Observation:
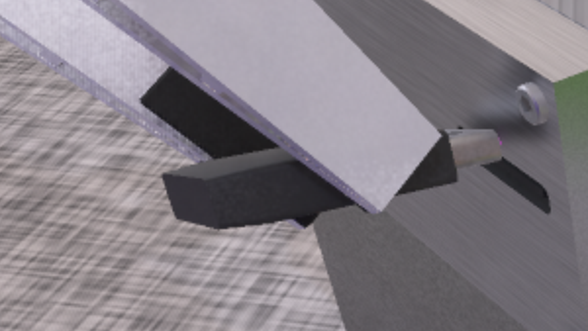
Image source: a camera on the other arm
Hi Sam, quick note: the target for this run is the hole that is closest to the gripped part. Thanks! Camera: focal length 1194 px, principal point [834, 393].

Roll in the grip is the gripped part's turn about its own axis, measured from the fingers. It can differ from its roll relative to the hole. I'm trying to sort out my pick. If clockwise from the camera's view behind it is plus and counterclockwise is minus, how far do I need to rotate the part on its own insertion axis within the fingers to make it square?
-7.0°

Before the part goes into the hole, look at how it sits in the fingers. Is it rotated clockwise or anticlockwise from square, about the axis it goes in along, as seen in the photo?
It's rotated clockwise from square.

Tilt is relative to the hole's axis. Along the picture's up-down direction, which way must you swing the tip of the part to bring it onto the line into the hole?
Upward

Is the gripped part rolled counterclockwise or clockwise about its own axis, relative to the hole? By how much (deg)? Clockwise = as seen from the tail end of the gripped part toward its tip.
Counterclockwise, 24.1°

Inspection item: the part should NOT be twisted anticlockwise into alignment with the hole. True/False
True

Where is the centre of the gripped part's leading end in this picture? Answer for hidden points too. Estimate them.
[466, 144]

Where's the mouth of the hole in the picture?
[502, 169]

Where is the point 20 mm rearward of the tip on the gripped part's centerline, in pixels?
[346, 168]

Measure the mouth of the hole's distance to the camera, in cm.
21.3 cm

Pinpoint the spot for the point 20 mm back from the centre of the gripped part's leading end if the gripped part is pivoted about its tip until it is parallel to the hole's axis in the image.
[353, 187]

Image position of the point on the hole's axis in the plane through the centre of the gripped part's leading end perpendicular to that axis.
[481, 177]

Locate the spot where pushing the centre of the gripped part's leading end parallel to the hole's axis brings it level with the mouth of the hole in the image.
[487, 135]
